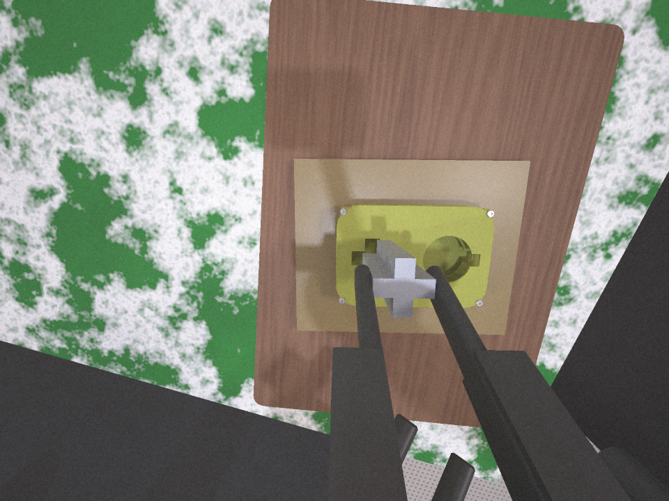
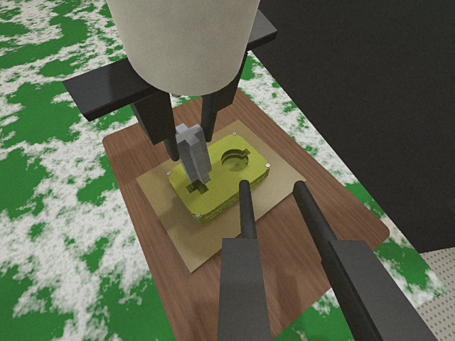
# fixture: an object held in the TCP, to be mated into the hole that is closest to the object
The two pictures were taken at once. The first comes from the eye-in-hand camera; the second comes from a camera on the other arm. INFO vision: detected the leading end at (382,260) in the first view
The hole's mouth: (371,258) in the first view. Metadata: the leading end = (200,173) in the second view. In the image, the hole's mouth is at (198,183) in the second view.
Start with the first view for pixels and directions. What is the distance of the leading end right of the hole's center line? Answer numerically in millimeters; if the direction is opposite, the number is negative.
6.9
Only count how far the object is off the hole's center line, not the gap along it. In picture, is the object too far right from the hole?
Yes
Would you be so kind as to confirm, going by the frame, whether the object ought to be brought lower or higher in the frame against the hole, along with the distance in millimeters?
Lower, 2.3 mm
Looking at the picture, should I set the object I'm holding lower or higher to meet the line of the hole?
lower
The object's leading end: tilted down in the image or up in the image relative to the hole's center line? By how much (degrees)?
Down, 2°
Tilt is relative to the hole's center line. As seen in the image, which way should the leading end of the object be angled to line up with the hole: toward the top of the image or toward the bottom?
top
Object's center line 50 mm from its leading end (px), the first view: (395,276)
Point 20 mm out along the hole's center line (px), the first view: (374,264)
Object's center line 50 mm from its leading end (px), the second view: (192,149)
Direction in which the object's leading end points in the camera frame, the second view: [0.06, 0.54, 0.84]
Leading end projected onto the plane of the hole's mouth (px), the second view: (201,179)
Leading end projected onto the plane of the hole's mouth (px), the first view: (380,255)
